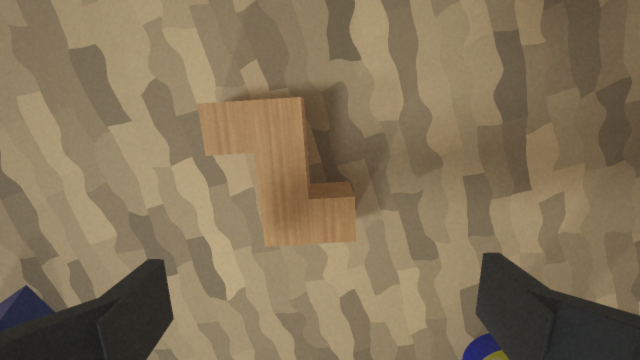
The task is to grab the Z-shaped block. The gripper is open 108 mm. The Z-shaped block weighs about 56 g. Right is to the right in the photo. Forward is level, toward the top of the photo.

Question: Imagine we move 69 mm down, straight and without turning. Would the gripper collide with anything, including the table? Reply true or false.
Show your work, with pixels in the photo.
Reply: Path of the gripper's tip: [323, 286] to [322, 214]
Height above the table: 84 mm to 15 mm
Nothing is in the way.
Answer: false
